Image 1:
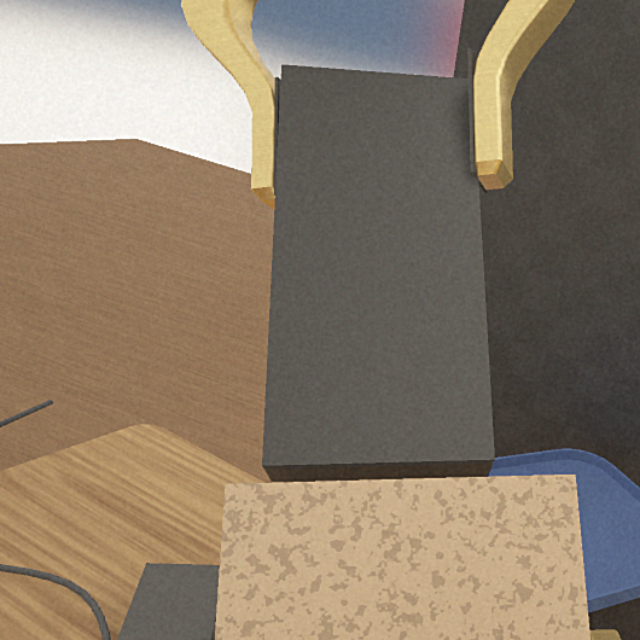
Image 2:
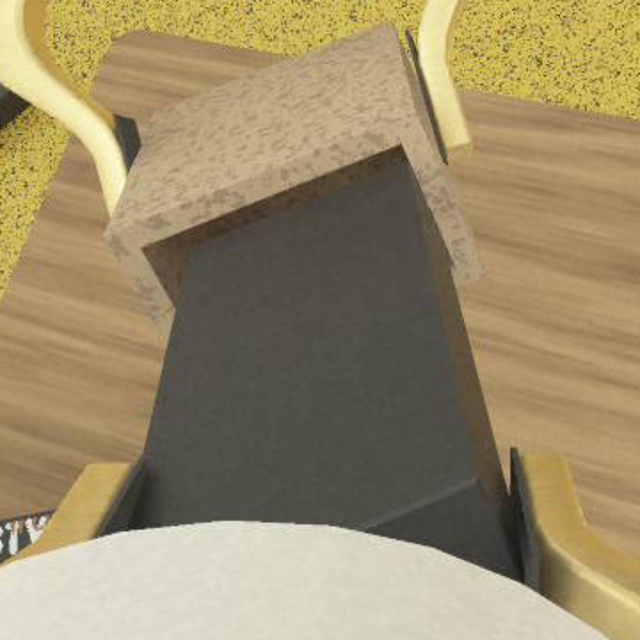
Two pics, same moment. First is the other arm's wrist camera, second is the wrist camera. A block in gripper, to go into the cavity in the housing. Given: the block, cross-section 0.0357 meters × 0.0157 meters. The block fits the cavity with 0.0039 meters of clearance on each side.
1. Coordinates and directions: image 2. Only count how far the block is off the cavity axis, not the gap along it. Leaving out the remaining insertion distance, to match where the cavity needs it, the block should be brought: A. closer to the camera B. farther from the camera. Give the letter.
B
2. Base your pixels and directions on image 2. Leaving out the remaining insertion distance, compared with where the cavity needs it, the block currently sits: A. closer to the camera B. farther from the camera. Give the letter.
A
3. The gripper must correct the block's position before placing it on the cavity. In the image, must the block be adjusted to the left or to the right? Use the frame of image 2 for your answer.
To the left
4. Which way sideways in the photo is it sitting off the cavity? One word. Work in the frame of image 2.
right
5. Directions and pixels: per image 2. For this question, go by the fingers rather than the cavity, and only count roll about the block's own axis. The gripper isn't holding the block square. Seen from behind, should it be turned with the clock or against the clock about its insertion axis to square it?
It should be turned with the clock.
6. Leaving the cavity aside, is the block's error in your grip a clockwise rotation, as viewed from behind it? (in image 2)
No
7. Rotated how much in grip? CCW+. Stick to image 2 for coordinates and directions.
+21.9°
